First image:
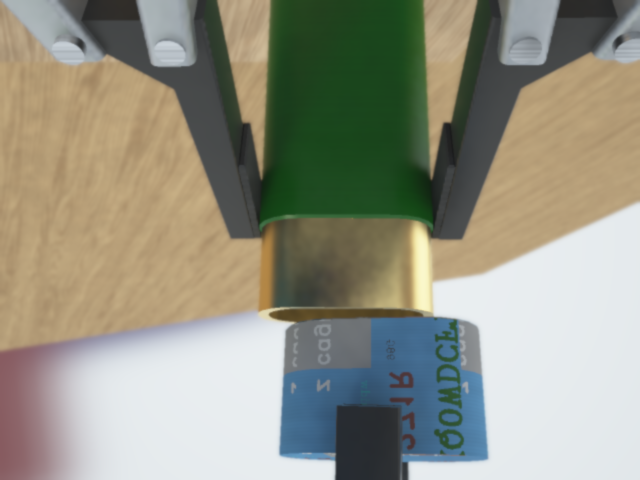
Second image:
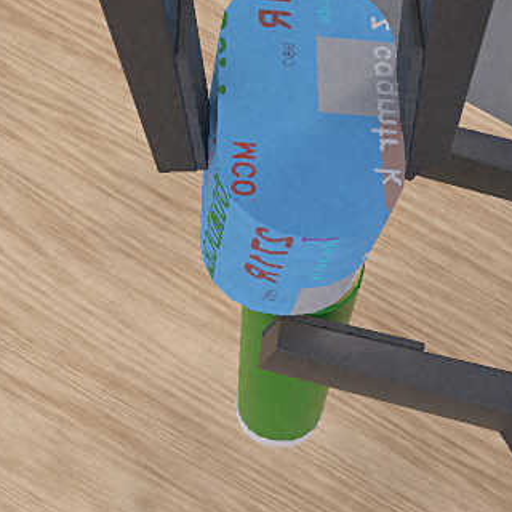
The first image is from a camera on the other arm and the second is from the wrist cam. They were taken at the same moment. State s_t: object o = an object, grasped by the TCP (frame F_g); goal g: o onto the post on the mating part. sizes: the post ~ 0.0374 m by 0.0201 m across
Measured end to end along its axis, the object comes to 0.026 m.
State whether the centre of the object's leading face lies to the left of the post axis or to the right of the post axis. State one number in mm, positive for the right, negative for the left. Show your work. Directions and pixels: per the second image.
Leading end at [281, 189], post at [319, 159]
Gap along the axis ≈ 2.5 mm
Pushed straight on, it lands at [280, 196]
Its miss has a component of 33.3 px to the left
Scale that way ≈ 6.2 px/mm
Offset = 33.3 / 6.2 = 5.4 mm
Answer: -5.4
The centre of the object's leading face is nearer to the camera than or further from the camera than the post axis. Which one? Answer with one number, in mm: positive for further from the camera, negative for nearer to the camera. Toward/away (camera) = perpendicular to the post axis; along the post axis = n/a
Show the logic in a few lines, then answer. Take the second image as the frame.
The second image: leading end at [281, 189], post at [319, 159]
The first image: leading end at [380, 332], post at [345, 316]
Let g be the gap along the axis, d the offset away from the second image's camera, and s the offset to the right in the second image
s ≈ -5.4 mm
In the second image it looks -5.5 mm out along the axis: 0.52 g + 0.86 d + 0.03 s = -5.5
In the first image it looks 3.4 mm out along the axis: 0.98 g - 0.17 s = 3.4
Solving: g = 2.5 mm, d = -7.7 mm
Answer: -7.7
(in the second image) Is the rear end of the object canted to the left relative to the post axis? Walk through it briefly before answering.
Leading end at [281, 189]
20 mm back along its center line: [303, 121]
If it were straight, that would be at [289, 119]
The difference has a component of 14.0 px to the right
At about 7.14 px/mm, that's 14.0 / 7.14 = 2.0 mm
Its rear end leans asin(2.0 / 20) = 6° that way, so its leading end points to the left
Answer: no
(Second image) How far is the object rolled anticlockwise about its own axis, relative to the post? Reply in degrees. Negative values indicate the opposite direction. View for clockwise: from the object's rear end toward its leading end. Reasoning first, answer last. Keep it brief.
Across its leading end, its midline runs from [201, 183] to [359, 194]
Matched to the post, that would run from [202, 174] to [358, 203]
So it's rolled about 8° anticlockwise
Answer: 8
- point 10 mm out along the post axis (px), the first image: [345, 363]
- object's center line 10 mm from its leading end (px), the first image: [381, 378]
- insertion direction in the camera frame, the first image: [0.01, -0.96, 0.30]
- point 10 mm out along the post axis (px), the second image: [324, 126]
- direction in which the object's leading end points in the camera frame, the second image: [-0.17, 0.50, 0.85]
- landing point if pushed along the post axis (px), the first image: [380, 320]
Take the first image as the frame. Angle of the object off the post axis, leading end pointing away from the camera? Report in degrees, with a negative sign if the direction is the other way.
6
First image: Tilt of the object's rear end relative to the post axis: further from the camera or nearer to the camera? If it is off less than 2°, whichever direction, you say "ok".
nearer
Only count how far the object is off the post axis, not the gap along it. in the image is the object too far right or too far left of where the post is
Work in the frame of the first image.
too far right
